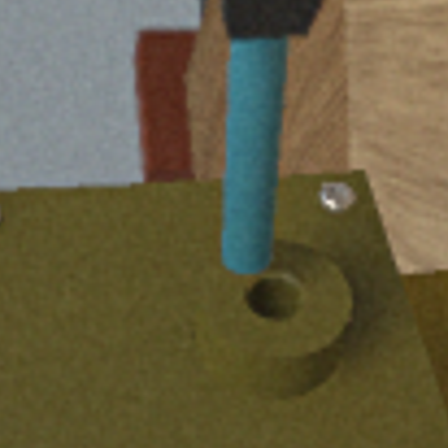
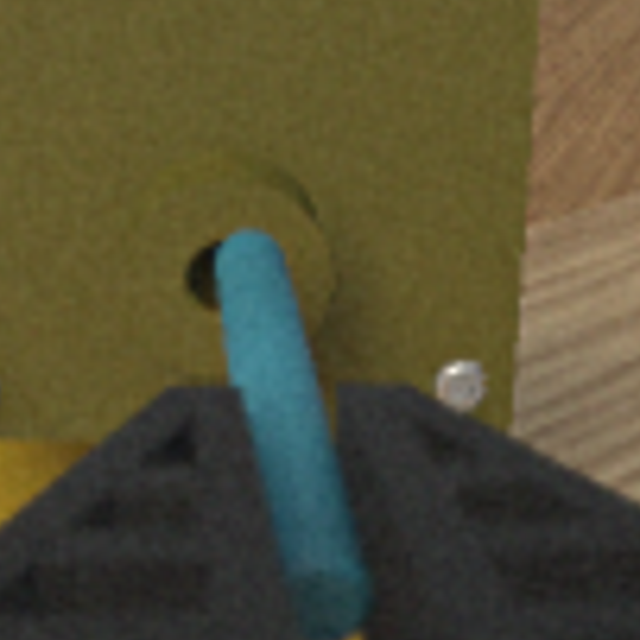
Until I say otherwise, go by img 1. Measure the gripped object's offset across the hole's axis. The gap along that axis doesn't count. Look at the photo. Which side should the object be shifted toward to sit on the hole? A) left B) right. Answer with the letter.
B
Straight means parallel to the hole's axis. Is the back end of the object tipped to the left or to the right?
left
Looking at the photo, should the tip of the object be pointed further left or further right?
It should be pointed further left.
